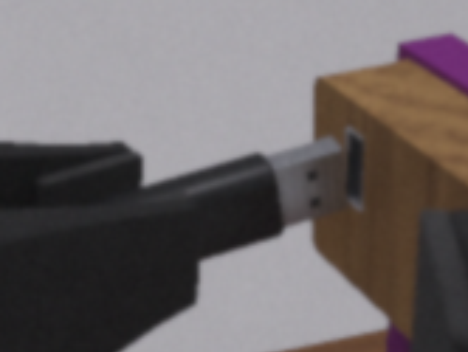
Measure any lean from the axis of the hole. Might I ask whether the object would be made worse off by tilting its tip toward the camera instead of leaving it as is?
Yes
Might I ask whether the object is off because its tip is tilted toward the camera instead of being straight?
Yes
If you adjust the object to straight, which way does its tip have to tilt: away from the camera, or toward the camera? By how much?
Away from the camera, 11 degrees
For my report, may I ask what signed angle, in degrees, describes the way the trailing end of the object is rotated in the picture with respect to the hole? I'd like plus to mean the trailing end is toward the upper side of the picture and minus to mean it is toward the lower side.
-5°
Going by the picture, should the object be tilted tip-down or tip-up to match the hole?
tip-down
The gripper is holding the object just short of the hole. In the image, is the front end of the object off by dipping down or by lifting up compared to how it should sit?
up
